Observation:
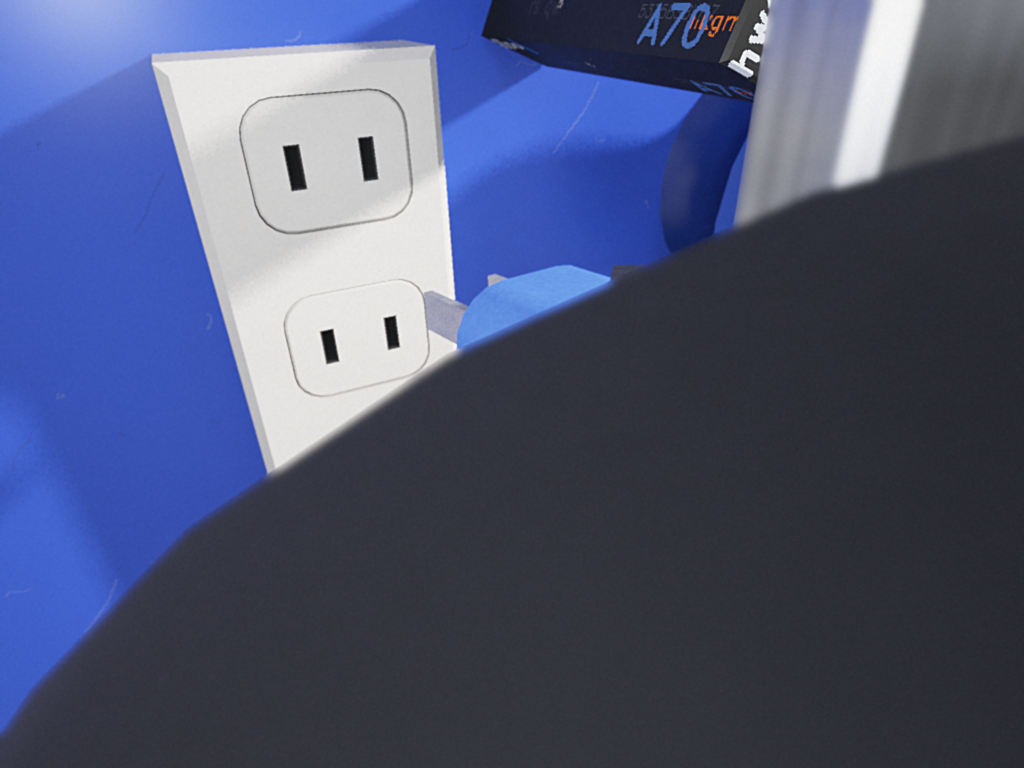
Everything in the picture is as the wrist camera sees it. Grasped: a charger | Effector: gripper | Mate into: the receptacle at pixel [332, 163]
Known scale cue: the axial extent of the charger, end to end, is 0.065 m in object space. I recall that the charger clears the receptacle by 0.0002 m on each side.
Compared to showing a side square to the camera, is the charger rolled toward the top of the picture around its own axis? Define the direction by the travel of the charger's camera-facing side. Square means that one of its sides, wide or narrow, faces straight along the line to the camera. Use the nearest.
No
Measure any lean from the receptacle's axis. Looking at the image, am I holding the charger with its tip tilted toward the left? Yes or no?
Yes
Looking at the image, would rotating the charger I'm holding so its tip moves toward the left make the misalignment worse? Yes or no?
Yes
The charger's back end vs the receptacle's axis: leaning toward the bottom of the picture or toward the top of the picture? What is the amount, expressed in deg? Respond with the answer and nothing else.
4 deg up
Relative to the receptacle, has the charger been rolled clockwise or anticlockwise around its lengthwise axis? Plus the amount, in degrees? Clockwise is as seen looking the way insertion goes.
3 deg clockwise
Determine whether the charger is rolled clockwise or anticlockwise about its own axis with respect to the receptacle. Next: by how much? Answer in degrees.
3 deg clockwise
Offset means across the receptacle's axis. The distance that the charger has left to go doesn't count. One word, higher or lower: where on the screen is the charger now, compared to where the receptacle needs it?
lower
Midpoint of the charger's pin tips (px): (460, 300)
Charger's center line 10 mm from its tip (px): (496, 316)
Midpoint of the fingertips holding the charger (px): (631, 375)
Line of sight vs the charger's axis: 38 deg
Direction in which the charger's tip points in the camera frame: [-0.62, -0.34, 0.71]
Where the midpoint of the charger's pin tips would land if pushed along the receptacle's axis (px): (415, 256)
